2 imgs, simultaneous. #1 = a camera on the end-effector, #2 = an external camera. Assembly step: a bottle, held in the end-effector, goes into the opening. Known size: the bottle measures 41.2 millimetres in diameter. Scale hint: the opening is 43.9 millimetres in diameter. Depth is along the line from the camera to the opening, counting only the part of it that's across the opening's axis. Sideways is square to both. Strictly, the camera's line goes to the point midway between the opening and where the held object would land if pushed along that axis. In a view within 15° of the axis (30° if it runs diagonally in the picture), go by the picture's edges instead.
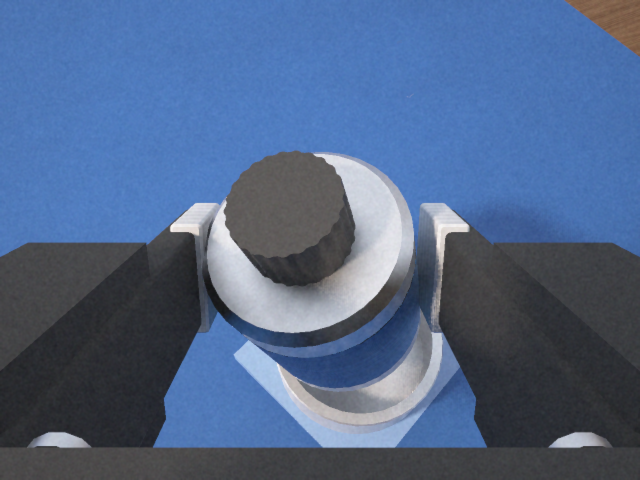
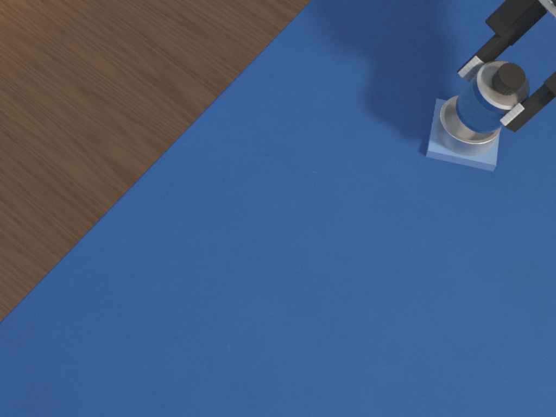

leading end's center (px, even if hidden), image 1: [342, 313]
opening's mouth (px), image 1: [358, 335]
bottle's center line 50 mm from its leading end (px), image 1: [293, 222]
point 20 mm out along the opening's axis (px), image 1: [363, 312]
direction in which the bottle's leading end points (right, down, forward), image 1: [0.21, 0.46, 0.86]
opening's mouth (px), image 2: [471, 118]
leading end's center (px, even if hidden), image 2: [479, 111]
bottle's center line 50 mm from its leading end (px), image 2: [507, 79]
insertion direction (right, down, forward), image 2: [-0.04, 0.51, 0.86]
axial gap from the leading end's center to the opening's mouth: 16 mm
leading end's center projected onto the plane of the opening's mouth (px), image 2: [474, 123]
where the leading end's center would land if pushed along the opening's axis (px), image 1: [340, 332]

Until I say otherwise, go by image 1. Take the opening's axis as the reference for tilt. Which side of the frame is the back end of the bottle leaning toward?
Left

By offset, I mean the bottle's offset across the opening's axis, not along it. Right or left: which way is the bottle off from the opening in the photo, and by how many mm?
Left, 5 mm

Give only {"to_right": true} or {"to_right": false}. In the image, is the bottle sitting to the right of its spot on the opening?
{"to_right": false}

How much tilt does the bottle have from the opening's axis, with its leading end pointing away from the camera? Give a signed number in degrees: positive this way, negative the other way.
3

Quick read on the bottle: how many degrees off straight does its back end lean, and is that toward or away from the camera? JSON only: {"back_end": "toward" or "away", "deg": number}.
{"back_end": "toward", "deg": 3}

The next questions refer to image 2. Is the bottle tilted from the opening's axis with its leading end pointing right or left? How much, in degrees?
left, 11°

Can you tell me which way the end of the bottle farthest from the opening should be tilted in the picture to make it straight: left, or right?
Left
